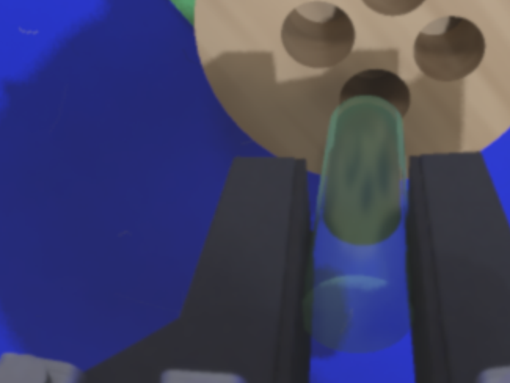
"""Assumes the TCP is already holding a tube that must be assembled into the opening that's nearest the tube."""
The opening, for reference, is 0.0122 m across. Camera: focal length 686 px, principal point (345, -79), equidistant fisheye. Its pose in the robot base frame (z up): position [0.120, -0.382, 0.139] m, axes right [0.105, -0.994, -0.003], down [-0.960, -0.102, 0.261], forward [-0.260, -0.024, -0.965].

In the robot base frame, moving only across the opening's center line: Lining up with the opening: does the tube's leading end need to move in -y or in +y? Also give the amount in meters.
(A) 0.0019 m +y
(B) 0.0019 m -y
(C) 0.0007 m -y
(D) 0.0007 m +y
B
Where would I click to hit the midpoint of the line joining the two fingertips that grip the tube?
(358, 215)
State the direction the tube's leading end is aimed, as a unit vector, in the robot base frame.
[-0.07, -0.05, -1.00]
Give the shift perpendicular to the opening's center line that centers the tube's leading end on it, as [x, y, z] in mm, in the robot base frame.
[-1.3, -1.9, 0.0]
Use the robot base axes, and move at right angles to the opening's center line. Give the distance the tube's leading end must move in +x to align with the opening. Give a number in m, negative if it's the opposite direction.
-0.0013
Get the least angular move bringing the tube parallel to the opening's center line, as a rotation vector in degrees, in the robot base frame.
[3, -4, 0]
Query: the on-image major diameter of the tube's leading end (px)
66 px
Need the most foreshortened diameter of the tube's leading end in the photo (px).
58 px
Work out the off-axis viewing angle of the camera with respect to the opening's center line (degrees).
30°
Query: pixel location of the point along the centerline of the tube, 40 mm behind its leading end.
(357, 297)
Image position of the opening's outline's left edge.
(339, 102)
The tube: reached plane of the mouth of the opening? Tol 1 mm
no
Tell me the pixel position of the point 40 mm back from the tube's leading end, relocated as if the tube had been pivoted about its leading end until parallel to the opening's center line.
(374, 316)
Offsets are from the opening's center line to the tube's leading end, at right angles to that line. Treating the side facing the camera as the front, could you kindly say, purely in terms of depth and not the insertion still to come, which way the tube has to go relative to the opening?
Toward the back
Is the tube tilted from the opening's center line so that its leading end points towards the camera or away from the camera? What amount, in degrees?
away, 4°
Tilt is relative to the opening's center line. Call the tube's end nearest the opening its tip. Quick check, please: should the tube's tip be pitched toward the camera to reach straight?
Yes
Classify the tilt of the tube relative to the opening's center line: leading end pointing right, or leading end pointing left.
right
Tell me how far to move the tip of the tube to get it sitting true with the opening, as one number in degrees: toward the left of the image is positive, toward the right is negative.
2°
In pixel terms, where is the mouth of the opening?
(375, 100)
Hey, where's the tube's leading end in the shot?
(366, 125)
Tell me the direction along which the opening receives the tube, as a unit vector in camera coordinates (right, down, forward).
[0.00, -0.26, 0.97]
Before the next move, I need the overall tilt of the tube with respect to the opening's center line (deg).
5°
